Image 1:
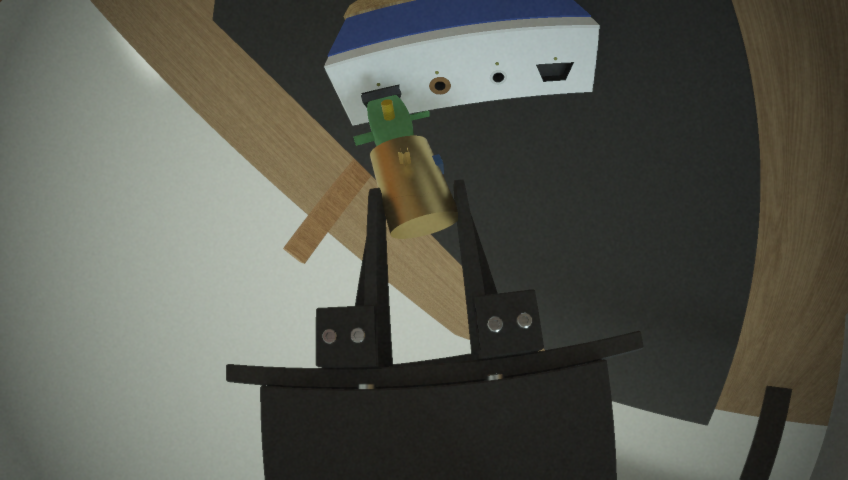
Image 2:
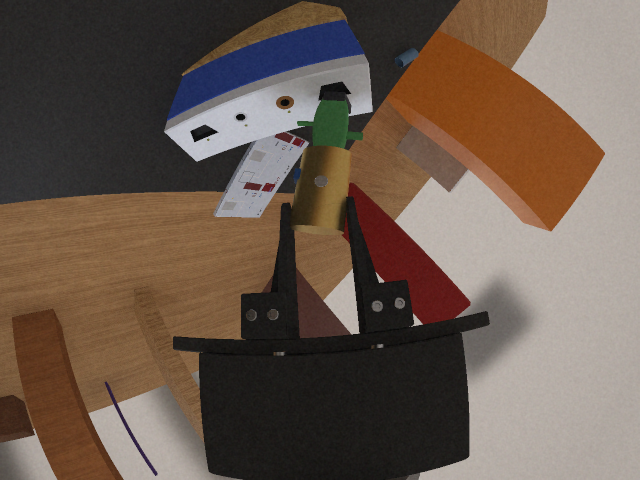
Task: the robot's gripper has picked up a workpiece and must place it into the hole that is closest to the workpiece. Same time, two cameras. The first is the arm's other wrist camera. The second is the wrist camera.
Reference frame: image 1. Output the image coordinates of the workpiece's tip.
(380, 98)
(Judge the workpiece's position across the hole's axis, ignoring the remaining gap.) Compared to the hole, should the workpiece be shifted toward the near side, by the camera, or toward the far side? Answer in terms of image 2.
Toward the near side, 2.5 mm.
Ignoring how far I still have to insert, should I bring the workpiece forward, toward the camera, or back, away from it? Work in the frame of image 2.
I should bring it forward.
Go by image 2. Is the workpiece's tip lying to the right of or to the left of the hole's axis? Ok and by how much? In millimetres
Right, 0.1 mm
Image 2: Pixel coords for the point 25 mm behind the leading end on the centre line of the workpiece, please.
(331, 126)
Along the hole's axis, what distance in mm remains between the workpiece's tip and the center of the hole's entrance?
4.4 mm
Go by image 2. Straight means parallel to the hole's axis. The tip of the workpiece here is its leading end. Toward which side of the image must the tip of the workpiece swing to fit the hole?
Left
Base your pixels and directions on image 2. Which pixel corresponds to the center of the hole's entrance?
(333, 90)
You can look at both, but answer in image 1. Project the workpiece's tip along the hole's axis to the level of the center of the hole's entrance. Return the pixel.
(381, 93)
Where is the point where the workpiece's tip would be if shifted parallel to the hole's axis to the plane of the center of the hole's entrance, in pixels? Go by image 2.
(334, 93)
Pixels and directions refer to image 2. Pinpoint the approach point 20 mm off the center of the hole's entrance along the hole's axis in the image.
(339, 111)
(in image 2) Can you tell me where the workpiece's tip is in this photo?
(335, 97)
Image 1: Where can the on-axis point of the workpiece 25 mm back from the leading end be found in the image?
(390, 124)
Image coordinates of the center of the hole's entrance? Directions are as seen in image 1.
(383, 97)
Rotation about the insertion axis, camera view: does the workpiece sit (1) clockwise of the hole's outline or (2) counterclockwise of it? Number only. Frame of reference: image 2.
1
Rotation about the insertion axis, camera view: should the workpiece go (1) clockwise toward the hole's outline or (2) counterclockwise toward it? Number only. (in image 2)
2
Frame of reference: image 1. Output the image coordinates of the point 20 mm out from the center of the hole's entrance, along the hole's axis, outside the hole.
(380, 119)
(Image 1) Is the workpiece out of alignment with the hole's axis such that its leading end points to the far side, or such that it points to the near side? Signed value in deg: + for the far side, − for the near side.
6
